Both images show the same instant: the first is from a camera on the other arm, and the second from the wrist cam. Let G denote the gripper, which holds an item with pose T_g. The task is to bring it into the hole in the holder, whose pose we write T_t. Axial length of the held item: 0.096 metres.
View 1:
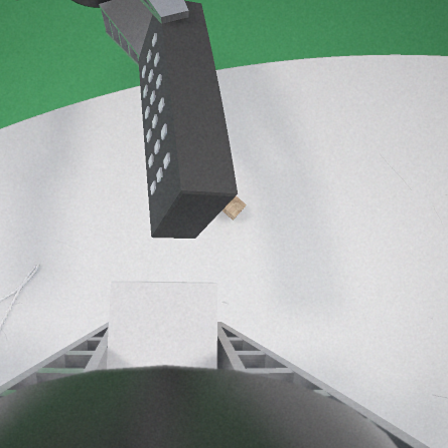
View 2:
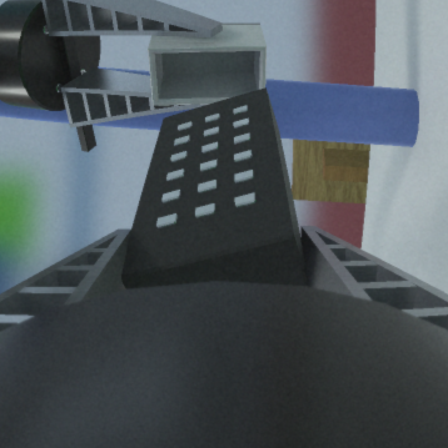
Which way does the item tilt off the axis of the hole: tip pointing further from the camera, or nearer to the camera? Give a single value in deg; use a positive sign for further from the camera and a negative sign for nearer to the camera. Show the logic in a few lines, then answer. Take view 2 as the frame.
If it were straight, the item would be seen about 29° from end-on
It's seen about 23° from end-on
Its back end leans 29 - 23 = 6° nearer to the camera, so its tip points further from the camera
Answer: +6

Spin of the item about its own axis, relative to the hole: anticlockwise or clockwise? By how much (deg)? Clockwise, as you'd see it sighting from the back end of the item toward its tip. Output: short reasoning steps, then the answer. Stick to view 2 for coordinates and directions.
Across its tip, its midline runs from (173, 137) to (270, 109)
Matched to the hole, that would run from (170, 123) to (272, 123)
So it's rolled about 17° anticlockwise
Answer: Anticlockwise, 17°

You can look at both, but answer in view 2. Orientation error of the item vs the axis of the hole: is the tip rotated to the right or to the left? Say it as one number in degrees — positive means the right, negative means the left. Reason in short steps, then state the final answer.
Tip at (221, 123)
50 mm back along its center line: (219, 187)
If it were straight, that would be at (224, 201)
The difference has a component of 5.4 px to the left
At about 3.29 px/mm, that's 5.4 / 3.29 = 1.6 mm
Its back end leans asin(1.6 / 50) = 2° that way, so its tip points to the right
Answer: +2

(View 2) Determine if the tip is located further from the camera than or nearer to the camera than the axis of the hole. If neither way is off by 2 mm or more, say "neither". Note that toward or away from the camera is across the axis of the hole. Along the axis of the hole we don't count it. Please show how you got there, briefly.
View 2: tip at (221, 123), hole at (207, 76)
View 1: tip at (190, 219), hole at (168, 301)
Let g be the gap along the axis, d the offset away from view 2's camera, and s the offset to the right in view 2
s ≈ 5.1 mm
In view 2 it looks 18.1 mm out along the axis: 0.4 g + 0.92 d - 0.03 s = 18.1
In view 1 it looks 28.9 mm out along the axis: 0.98 g + 0.01 d - 0.21 s = 28.9
Solving: g = 30.5 mm, d = 6.6 mm
Answer: Further

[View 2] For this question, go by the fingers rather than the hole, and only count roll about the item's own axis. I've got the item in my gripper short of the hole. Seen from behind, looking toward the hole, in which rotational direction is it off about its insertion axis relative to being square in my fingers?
Counter-clockwise

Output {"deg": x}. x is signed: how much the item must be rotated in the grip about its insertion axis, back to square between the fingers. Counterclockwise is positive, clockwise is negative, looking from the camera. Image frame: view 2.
{"deg": -17}
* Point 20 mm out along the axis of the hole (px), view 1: (170, 242)
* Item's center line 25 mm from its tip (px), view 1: (183, 157)
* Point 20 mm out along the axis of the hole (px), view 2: (207, 96)
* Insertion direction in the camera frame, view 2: [0.01, -0.66, 0.75]
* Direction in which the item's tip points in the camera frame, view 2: [0.04, -0.58, 0.81]
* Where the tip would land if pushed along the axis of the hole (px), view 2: (220, 89)
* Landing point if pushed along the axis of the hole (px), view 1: (188, 305)

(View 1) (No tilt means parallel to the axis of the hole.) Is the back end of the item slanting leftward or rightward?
It slants leftward.

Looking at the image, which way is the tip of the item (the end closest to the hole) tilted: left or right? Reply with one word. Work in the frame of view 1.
right
